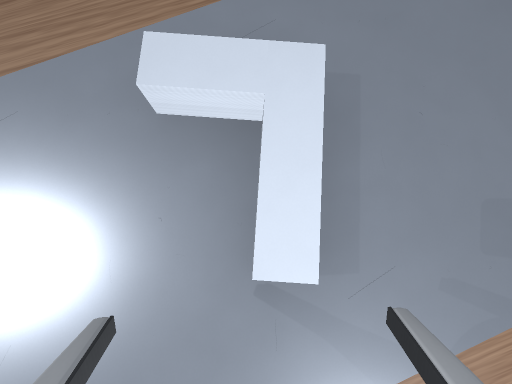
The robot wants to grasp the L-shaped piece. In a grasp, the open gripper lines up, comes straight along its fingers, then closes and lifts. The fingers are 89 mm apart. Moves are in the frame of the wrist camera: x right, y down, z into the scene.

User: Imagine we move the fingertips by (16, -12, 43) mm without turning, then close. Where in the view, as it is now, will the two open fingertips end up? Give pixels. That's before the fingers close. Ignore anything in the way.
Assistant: (191, 256) and (379, 251)

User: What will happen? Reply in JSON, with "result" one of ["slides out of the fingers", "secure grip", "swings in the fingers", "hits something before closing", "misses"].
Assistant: {"result": "secure grip"}

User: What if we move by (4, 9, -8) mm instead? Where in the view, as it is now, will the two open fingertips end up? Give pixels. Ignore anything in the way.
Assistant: (114, 364) and (409, 354)

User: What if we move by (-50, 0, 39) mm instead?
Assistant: (46, 285) and (241, 279)
